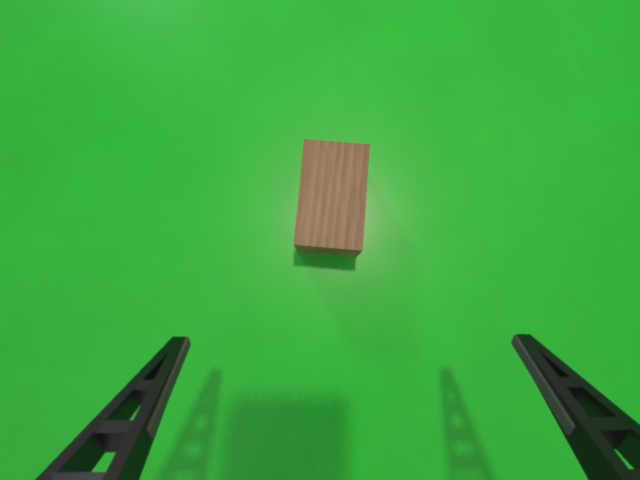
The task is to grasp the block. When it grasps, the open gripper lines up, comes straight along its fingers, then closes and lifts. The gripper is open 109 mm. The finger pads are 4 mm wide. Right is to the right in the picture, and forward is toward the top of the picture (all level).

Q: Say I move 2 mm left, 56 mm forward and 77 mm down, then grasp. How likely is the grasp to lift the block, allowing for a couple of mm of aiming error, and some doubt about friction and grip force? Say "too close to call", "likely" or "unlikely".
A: likely
